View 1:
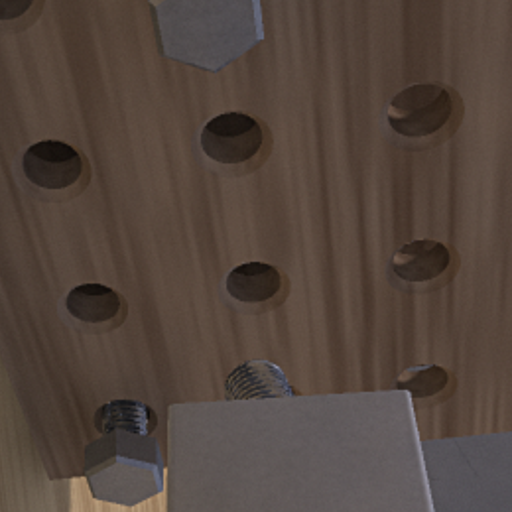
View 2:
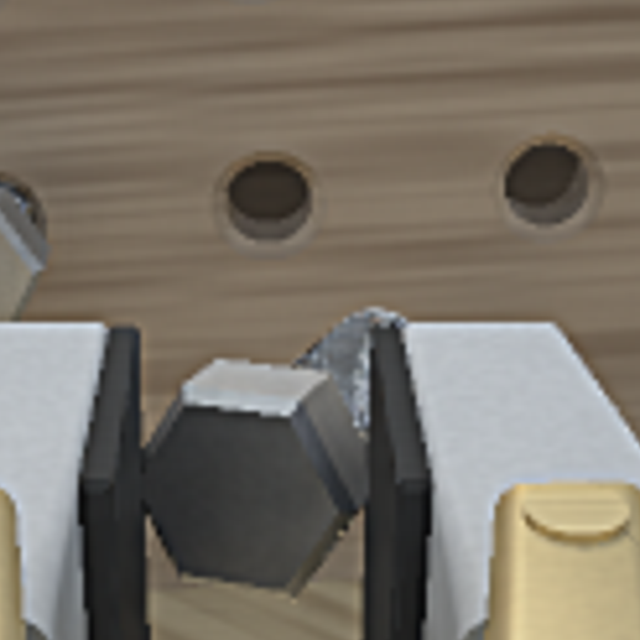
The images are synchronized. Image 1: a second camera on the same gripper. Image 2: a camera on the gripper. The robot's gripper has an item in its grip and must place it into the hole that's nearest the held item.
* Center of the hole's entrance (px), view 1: [231, 144]
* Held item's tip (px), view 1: [254, 386]
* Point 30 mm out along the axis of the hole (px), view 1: [241, 292]
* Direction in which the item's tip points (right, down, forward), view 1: [-0.08, -0.48, 0.87]
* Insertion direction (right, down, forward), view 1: [0.02, -0.76, 0.65]
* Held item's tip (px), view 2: [379, 357]
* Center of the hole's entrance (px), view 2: [268, 206]
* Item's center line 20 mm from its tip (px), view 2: [299, 434]
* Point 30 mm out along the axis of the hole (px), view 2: [271, 324]
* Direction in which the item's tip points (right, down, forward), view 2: [0.33, -0.22, 0.92]
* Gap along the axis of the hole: 38 mm
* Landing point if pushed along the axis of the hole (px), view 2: [351, 199]
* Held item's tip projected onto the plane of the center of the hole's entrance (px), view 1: [240, 190]
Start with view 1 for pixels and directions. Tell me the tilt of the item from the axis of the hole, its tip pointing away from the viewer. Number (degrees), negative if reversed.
+19
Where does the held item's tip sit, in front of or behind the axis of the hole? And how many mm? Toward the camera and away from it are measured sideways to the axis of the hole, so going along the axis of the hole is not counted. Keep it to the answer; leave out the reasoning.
Behind, 8 mm
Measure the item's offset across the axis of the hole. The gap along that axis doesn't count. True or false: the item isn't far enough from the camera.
False
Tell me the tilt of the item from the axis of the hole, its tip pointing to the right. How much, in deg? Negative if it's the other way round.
-8
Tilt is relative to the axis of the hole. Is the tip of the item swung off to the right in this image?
No.
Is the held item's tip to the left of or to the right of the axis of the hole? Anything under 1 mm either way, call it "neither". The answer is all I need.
neither
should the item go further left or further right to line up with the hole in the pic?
further left
